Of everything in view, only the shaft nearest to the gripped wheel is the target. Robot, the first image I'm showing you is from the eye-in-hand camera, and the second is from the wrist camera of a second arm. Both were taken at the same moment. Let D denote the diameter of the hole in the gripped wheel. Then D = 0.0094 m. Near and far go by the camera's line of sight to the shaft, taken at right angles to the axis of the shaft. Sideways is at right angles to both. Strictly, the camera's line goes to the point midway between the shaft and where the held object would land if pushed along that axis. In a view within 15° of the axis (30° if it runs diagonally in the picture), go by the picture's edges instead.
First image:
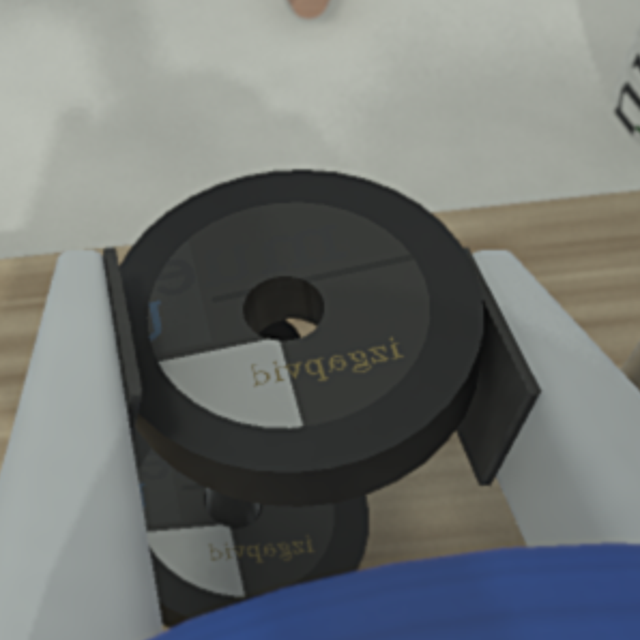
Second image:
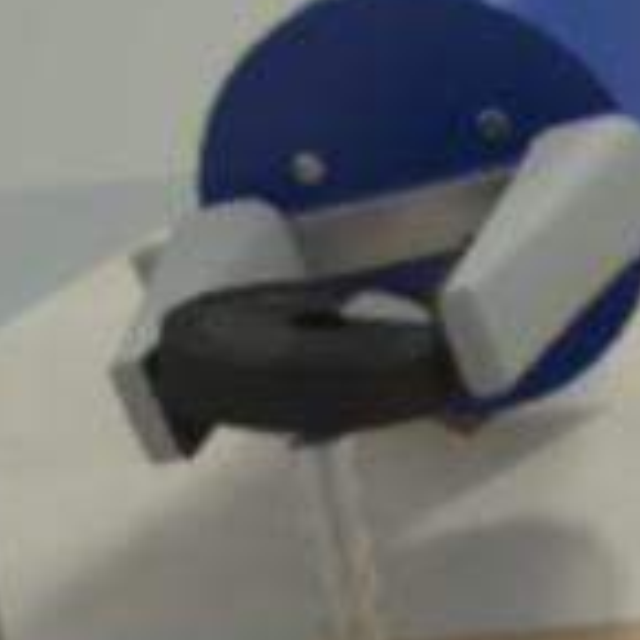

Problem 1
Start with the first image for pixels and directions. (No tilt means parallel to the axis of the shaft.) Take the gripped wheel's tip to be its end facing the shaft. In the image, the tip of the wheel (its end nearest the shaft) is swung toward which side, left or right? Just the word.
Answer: right

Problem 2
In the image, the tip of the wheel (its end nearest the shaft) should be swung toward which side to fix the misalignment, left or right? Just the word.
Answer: left

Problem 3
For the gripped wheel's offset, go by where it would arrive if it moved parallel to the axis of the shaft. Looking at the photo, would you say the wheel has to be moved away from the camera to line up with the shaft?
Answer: Yes

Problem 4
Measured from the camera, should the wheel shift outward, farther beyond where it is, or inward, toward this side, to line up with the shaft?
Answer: Outward

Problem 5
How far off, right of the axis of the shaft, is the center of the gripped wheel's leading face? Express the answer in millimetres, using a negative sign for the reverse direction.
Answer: +2.8

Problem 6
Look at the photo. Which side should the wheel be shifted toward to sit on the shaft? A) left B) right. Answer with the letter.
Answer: A
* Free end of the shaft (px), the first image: (268, 341)
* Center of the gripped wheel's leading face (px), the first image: (289, 350)
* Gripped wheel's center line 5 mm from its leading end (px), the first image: (286, 329)
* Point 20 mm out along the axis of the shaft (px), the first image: (288, 252)
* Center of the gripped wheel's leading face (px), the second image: (318, 383)
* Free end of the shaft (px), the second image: (317, 438)
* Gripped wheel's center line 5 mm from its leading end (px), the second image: (318, 351)
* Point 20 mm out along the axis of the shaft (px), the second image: (292, 304)
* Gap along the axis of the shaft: 6.7 mm
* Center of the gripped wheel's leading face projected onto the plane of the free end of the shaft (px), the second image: (326, 426)
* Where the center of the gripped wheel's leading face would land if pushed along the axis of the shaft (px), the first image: (283, 377)

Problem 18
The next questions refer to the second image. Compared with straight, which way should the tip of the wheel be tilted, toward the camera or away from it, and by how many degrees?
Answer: Toward the camera, 6°
